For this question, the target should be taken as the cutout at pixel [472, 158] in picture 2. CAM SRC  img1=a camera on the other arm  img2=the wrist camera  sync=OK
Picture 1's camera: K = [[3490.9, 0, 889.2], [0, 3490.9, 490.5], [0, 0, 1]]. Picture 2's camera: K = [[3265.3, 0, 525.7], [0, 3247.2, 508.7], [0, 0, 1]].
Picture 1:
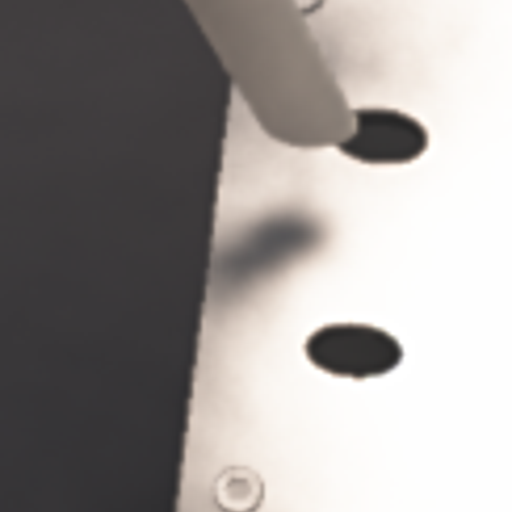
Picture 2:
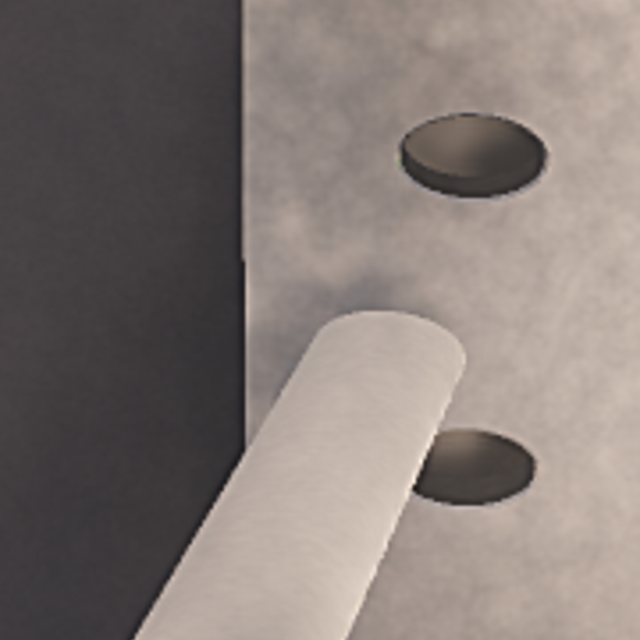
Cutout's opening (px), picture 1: (380, 136)
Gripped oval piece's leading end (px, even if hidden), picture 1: (308, 122)
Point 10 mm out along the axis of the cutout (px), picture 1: (375, 104)
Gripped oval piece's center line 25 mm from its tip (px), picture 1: (252, 20)
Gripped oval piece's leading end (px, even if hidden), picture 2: (390, 351)
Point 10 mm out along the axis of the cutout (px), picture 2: (472, 202)
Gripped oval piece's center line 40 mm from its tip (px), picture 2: (264, 595)
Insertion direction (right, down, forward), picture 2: [-0.02, -0.37, 0.93]
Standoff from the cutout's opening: 21.4 mm
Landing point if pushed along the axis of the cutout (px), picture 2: (397, 245)
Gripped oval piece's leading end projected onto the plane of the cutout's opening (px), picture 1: (323, 189)

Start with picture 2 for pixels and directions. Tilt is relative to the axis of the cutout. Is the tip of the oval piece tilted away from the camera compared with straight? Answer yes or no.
yes

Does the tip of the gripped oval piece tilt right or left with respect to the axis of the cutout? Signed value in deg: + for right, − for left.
7

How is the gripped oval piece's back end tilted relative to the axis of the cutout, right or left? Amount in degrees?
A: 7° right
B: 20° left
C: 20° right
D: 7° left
D

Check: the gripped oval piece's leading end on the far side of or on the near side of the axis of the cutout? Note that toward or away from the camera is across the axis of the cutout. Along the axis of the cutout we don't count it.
Far side

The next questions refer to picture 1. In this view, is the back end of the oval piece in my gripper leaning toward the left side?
Yes
